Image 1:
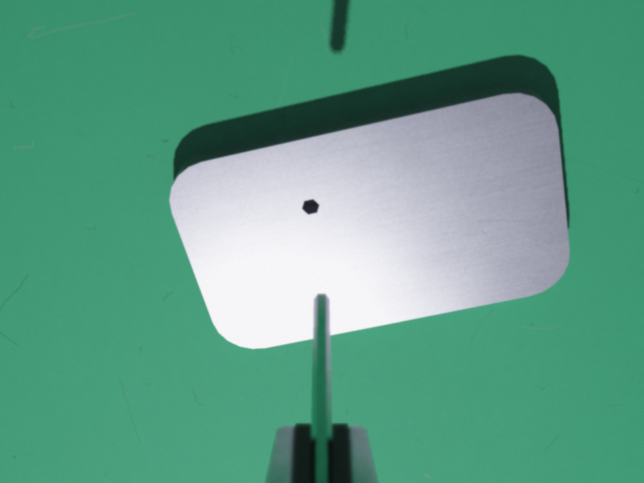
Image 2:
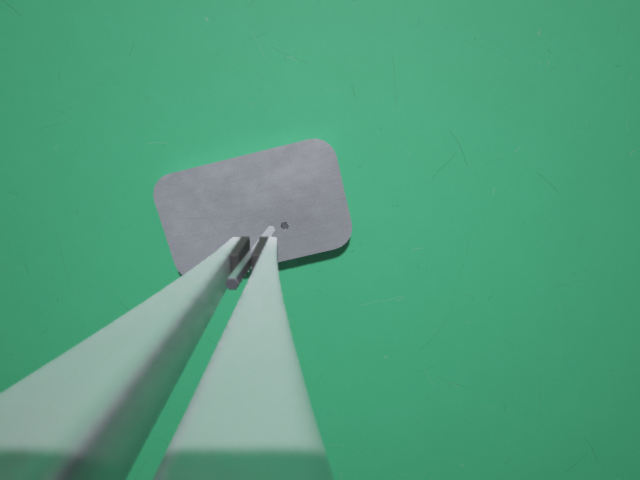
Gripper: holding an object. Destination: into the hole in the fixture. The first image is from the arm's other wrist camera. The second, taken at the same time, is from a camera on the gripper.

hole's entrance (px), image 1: [310, 206]
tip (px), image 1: [321, 298]
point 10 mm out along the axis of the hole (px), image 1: [310, 227]
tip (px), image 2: [271, 229]
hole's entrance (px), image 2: [284, 226]
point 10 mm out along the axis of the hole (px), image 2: [282, 229]
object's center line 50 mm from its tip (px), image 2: [248, 260]
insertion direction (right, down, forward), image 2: [0.00, -0.20, 0.98]
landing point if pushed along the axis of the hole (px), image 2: [279, 217]
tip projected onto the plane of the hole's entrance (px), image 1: [321, 222]
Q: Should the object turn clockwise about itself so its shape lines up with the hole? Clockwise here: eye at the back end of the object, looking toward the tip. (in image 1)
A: no
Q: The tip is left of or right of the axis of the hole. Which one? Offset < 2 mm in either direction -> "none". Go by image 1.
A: right
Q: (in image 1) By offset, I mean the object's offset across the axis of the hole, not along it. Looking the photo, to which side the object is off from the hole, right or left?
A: Right
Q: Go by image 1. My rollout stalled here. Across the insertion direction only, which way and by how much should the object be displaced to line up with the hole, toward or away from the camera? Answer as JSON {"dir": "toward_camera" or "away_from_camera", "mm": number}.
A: {"dir": "toward_camera", "mm": 3.9}
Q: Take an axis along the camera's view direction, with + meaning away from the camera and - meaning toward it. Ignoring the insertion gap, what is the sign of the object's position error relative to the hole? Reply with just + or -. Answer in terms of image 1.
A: +
